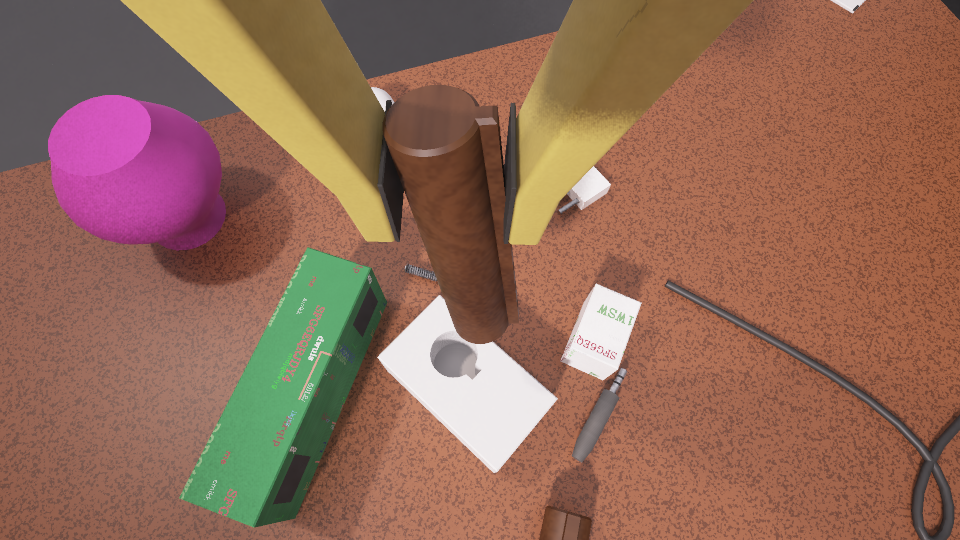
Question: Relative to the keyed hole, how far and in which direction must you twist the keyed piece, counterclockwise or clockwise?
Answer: Twist it 41.1° clockwise.
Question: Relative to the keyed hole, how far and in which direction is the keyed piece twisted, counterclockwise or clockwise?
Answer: It's twisted 41.1° counterclockwise.
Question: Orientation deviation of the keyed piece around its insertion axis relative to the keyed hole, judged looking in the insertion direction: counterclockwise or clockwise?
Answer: counterclockwise
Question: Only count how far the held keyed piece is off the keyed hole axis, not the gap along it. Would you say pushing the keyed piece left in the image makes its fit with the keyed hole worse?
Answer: No
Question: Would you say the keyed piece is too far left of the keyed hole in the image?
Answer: No
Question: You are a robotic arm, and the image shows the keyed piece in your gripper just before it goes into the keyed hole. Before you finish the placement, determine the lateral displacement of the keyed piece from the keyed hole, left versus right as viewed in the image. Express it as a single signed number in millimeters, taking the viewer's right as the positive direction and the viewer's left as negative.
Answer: +10.8 mm
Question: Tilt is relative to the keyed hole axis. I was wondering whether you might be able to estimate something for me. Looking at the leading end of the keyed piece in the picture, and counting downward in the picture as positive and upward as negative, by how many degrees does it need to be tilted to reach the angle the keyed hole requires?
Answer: -8.6°
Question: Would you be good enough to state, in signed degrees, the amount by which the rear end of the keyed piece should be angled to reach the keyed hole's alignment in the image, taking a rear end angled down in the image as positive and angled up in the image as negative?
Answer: +8.6°
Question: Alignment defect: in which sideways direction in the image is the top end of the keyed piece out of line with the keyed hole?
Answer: Left
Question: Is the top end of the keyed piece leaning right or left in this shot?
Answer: Left.
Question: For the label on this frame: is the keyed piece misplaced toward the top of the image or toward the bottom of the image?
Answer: Top
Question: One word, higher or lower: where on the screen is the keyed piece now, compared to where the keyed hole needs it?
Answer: higher
